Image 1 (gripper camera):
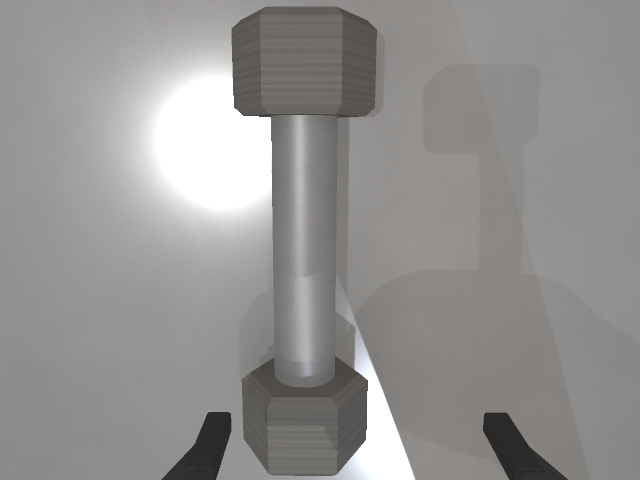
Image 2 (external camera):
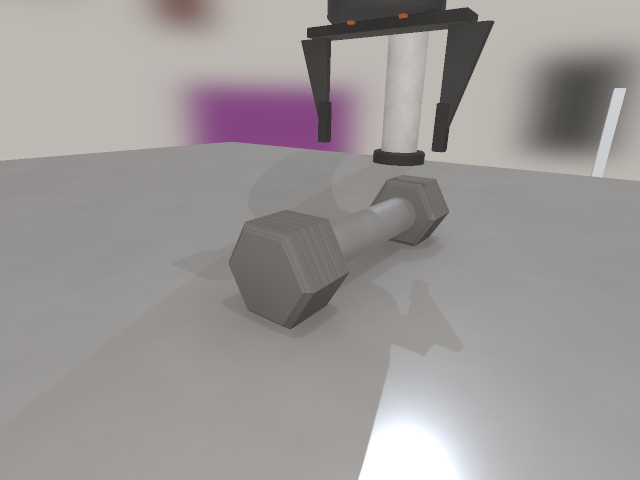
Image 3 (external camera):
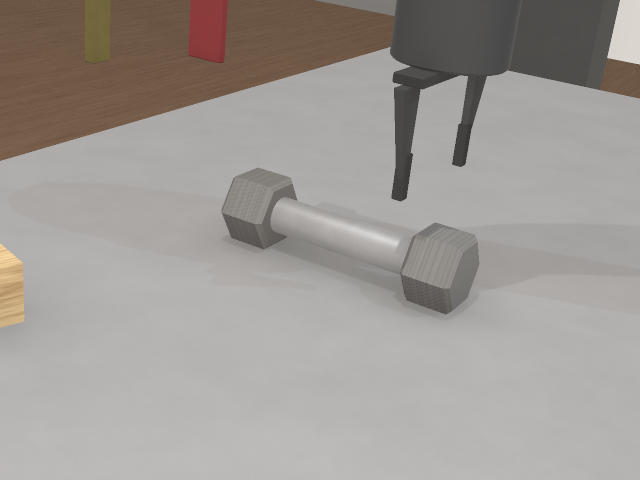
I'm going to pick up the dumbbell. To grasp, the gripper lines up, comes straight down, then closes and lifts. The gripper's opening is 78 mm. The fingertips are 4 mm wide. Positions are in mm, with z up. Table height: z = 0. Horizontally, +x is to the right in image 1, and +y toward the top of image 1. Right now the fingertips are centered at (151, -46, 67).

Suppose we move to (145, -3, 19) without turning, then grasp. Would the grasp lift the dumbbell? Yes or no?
Yes

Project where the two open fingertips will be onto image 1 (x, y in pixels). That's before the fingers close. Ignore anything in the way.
(235, 250) and (437, 249)
